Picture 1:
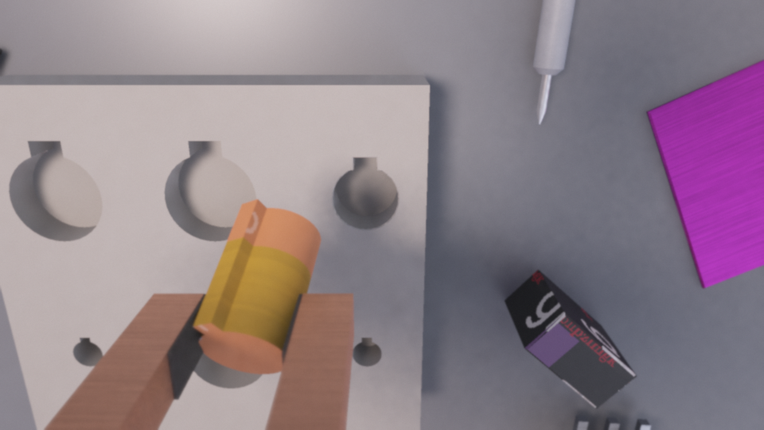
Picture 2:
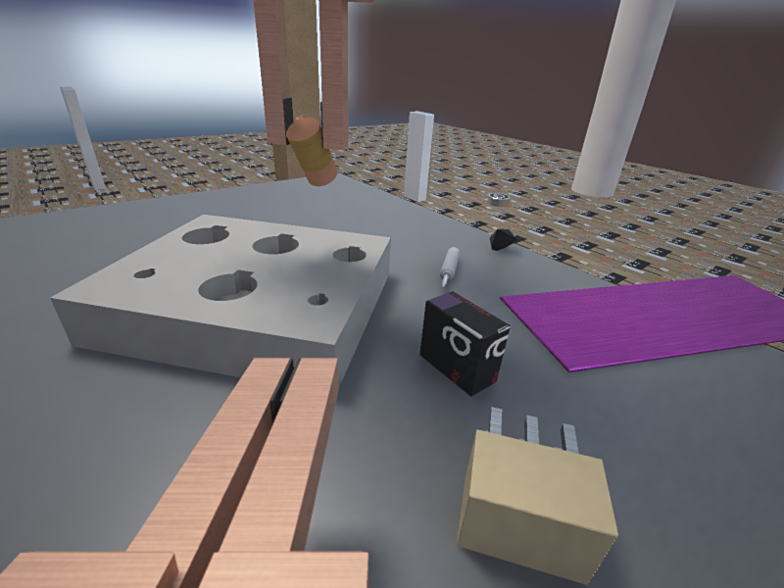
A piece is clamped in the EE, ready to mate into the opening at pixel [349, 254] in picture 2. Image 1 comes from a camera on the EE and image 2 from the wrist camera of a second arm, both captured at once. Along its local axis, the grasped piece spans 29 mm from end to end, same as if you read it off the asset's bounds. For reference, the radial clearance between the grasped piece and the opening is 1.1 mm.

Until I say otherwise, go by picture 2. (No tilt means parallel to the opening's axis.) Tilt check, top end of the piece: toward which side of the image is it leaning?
Left

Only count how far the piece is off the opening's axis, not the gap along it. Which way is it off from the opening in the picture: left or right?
Left

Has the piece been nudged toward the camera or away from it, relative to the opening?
Away from it

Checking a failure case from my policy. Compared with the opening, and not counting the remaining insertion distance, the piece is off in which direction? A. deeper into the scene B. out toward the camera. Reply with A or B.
A

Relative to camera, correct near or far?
Near

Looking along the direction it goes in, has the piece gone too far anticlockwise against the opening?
Yes

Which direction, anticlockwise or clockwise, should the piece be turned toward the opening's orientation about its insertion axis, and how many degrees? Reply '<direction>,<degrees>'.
clockwise,28

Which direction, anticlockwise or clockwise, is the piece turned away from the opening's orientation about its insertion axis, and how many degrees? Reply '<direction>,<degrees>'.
anticlockwise,28

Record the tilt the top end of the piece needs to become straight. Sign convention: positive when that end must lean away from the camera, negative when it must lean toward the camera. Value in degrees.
27°

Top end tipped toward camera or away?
toward

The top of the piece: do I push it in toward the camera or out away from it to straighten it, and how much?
Out away from the camera, 27 degrees
